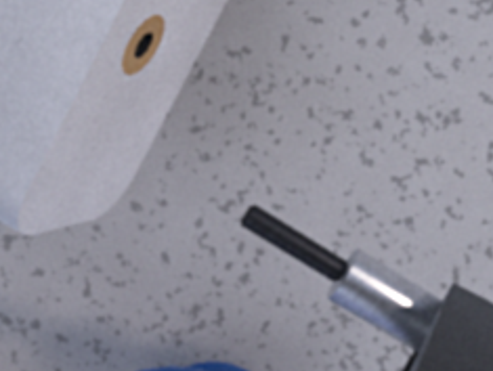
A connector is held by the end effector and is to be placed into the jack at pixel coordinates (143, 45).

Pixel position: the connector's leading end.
(245, 213)
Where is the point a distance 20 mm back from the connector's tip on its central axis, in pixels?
(353, 279)
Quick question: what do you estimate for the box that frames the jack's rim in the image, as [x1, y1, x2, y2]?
[134, 31, 153, 58]
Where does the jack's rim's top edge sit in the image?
(151, 32)
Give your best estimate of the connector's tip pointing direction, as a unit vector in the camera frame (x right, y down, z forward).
[-0.81, -0.53, -0.24]
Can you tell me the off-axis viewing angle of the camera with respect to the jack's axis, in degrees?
67.5
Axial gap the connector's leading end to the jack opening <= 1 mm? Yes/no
no
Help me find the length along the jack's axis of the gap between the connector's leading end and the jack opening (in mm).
26.2
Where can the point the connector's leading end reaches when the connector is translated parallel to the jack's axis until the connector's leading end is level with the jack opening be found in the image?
(98, 126)
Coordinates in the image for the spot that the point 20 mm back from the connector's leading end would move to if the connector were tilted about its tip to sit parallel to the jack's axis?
(356, 278)
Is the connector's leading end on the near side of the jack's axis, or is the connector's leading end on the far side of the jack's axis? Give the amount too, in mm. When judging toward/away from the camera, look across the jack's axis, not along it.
1.8 mm to the far side
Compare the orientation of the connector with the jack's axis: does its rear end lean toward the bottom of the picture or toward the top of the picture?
down
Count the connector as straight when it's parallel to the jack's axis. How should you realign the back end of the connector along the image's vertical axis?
Tilt it up
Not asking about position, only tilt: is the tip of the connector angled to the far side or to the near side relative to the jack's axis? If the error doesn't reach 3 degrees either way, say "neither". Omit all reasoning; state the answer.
near side
